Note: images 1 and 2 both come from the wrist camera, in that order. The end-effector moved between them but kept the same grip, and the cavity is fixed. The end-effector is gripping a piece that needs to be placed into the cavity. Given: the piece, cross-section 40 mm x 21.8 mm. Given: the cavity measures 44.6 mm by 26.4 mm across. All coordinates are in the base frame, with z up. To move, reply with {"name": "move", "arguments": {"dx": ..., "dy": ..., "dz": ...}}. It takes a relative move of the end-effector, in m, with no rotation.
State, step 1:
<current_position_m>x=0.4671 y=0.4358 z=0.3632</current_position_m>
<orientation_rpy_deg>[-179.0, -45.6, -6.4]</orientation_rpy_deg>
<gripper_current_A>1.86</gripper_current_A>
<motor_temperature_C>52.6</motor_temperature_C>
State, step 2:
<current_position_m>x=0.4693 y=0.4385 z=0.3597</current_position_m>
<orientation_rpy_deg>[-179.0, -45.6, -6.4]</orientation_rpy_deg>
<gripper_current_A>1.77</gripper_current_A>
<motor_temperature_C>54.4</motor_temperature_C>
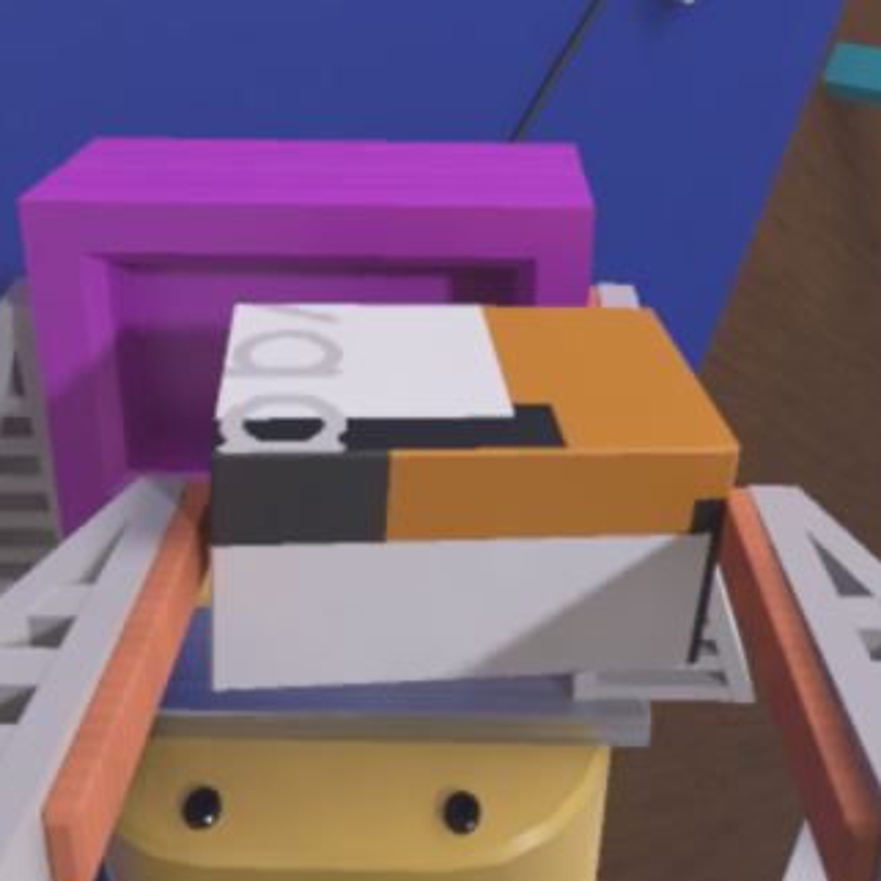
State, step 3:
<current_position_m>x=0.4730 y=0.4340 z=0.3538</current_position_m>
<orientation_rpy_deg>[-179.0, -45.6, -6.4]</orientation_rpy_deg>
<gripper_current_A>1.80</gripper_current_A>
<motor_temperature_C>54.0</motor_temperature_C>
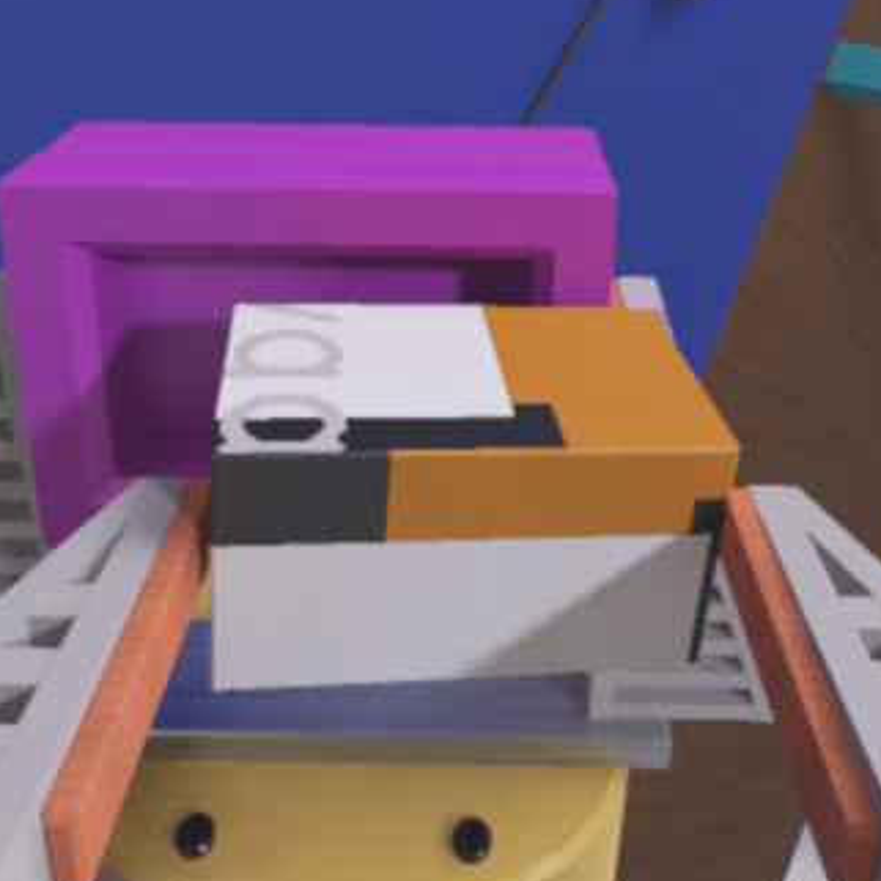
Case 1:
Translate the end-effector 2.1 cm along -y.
{"name": "move", "arguments": {"dx": 0.0000, "dy": -0.0210, "dz": 0.0000}}

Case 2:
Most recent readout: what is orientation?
[-179.0, -45.6, -6.4]

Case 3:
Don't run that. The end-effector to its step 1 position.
{"name": "move", "arguments": {"dx": -0.0059, "dy": 0.0018, "dz": 0.0094}}
